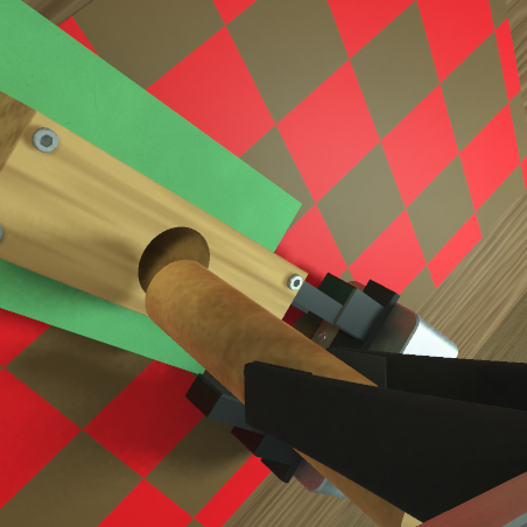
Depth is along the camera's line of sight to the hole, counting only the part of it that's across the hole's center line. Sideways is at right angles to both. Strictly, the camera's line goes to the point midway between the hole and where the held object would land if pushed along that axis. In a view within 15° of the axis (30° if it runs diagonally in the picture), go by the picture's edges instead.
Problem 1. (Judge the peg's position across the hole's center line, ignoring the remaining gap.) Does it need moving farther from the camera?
Yes.
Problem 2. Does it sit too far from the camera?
No.
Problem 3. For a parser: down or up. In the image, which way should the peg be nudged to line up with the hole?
up
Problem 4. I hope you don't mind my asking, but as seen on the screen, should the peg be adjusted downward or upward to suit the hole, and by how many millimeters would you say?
Upward, 6.6 mm
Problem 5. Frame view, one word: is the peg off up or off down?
down
